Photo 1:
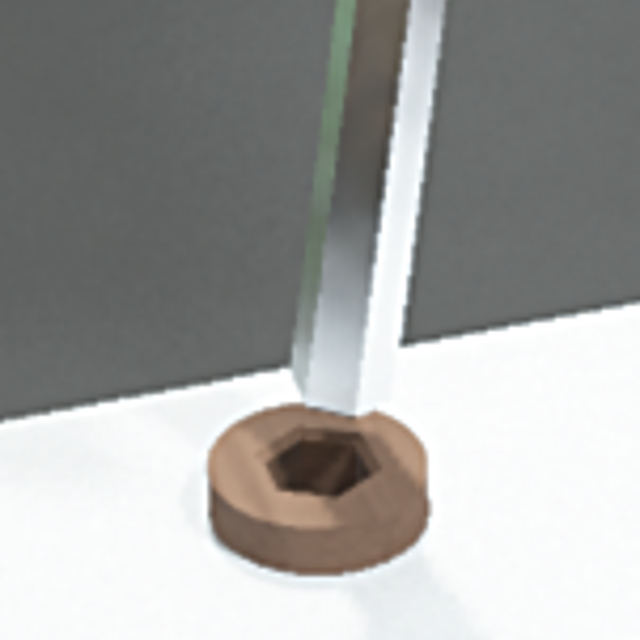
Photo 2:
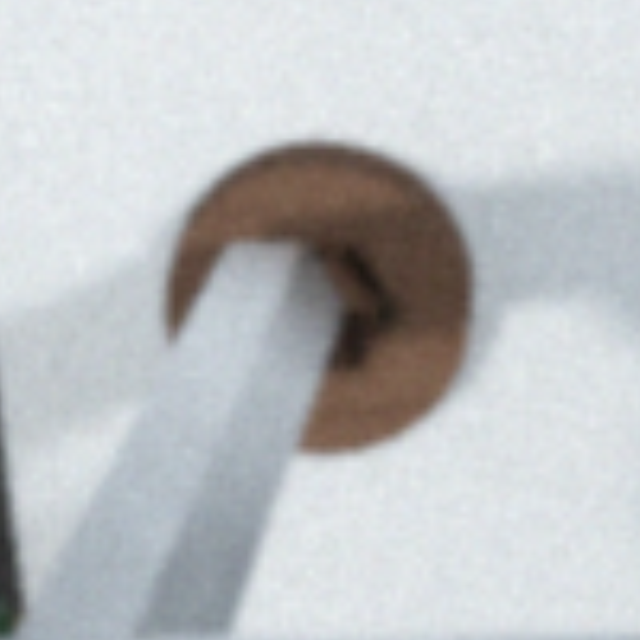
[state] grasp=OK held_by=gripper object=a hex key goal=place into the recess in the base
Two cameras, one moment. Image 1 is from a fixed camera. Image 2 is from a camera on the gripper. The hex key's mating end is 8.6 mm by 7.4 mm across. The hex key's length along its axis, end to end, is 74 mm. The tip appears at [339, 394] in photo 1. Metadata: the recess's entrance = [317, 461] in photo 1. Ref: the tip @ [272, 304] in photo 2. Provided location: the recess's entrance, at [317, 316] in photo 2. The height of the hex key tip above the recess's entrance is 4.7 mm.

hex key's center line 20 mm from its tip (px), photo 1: [367, 179]
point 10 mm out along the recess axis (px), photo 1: [312, 358]
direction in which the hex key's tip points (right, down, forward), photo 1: [-0.07, 0.93, 0.35]
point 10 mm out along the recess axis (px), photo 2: [303, 384]
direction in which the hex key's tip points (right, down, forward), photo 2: [0.05, -0.40, 0.92]
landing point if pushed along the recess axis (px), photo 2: [279, 273]
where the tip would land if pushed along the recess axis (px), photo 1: [341, 441]

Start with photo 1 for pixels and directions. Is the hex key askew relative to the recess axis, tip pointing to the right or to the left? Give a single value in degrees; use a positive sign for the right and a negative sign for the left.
-8.7

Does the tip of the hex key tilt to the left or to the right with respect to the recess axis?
left

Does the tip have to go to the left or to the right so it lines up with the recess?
left

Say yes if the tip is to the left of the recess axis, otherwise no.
no

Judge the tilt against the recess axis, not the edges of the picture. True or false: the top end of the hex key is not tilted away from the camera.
False

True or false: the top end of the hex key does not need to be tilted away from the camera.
True

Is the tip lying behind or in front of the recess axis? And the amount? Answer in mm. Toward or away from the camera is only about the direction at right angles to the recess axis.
behind, 2.7 mm

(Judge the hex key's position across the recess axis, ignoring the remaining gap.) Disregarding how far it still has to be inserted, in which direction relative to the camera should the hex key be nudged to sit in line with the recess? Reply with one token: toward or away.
toward
